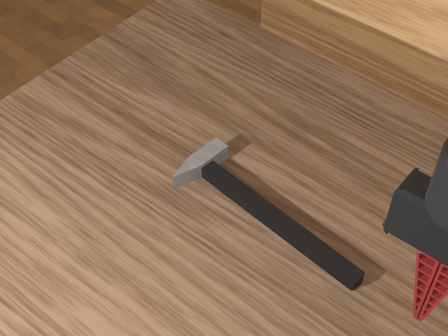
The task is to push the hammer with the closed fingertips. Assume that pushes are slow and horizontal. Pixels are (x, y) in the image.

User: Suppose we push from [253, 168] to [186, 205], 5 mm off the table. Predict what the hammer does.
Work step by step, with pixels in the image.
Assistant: In the image, it goes mostly left.
The center of mass is at [214, 170].
The push's line passes below the center of mass.
Pushing left, below the center of mass, turns it clockwise.
Answer: It slides, and turns clockwise by about 65° (seen from above).
